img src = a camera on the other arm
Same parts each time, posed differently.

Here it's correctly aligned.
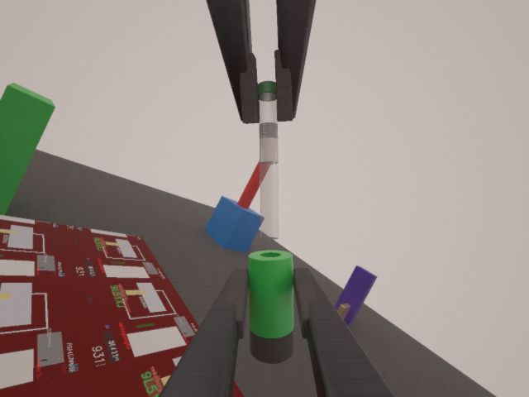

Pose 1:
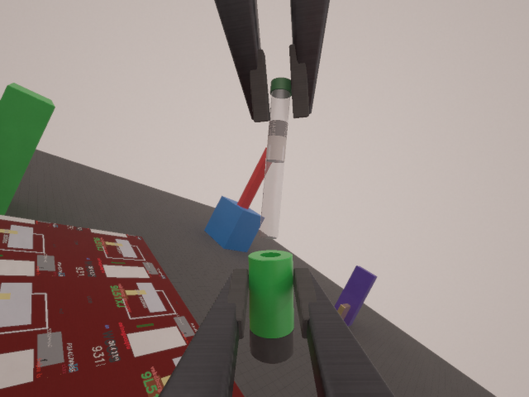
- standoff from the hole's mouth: 10.3 mm

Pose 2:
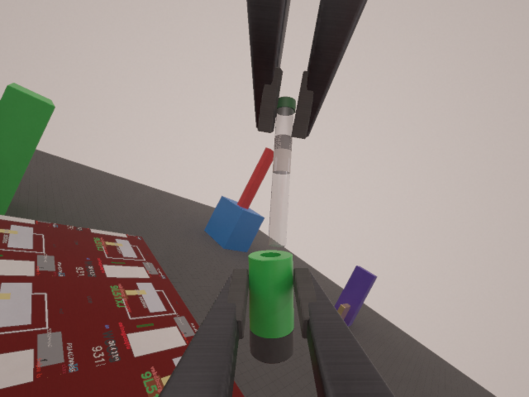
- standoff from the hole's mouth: 4.7 mm

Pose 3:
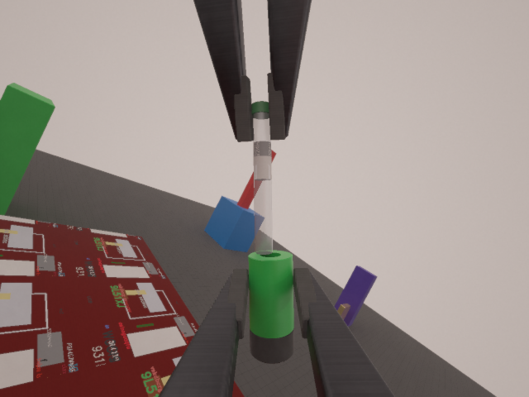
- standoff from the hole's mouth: 0.2 mm

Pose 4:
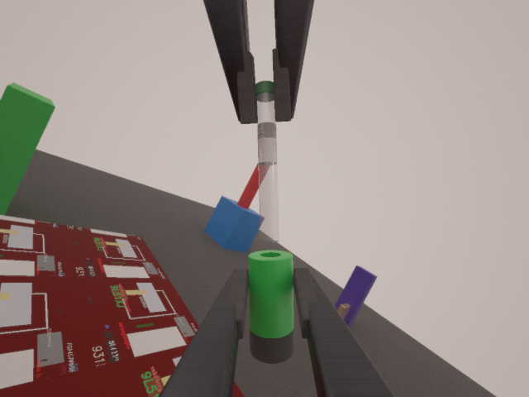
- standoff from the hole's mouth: 8.6 mm

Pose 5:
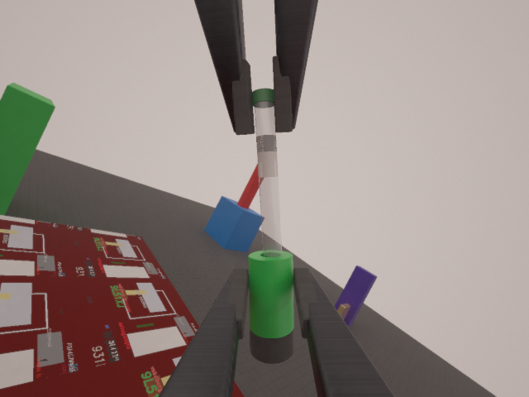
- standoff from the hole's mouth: 0.7 mm

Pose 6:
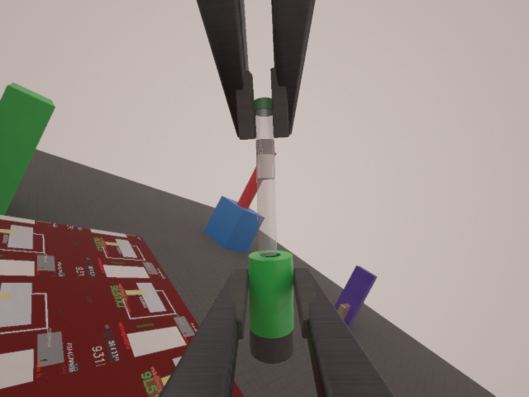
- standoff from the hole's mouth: 0.2 mm

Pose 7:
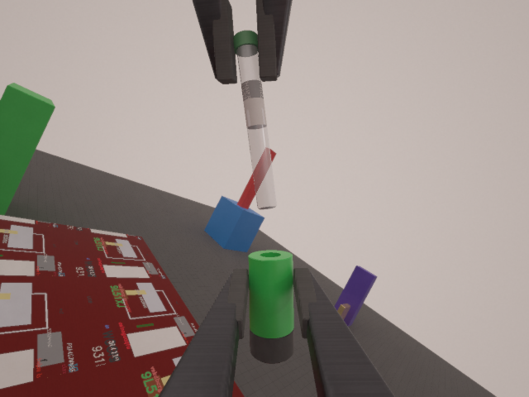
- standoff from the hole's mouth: 27.7 mm
